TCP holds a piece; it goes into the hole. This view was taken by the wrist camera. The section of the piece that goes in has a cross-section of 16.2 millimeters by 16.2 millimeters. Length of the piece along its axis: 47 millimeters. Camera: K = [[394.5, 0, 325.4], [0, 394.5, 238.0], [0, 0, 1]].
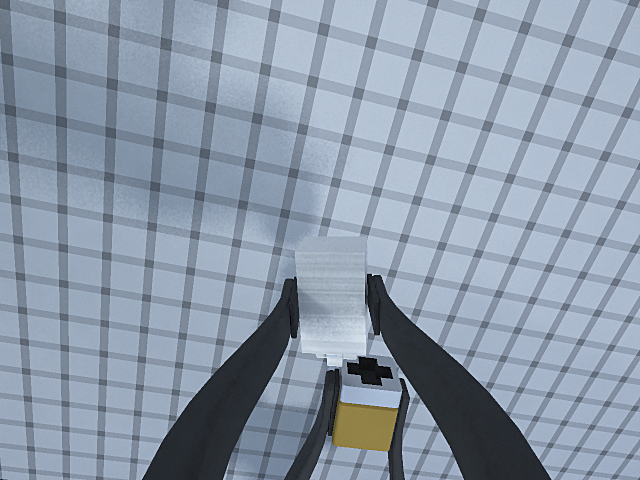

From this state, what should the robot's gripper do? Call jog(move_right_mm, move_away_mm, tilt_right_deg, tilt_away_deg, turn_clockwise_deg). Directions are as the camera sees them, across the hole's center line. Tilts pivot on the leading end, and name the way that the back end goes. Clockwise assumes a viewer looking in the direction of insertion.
jog(13.9, 2.7, 10, 2, -8)
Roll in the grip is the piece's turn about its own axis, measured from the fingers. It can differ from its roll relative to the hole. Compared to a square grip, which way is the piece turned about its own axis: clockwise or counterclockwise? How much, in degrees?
Clockwise, 8°
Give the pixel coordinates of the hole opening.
(369, 370)
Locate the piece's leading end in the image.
(337, 354)
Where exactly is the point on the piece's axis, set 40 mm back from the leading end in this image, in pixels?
(333, 261)
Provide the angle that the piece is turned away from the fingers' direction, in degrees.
90°
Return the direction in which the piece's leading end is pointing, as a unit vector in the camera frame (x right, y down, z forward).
[0.04, 0.96, 0.29]
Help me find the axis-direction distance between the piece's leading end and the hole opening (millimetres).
6 mm
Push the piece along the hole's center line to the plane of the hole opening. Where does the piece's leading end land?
(335, 367)
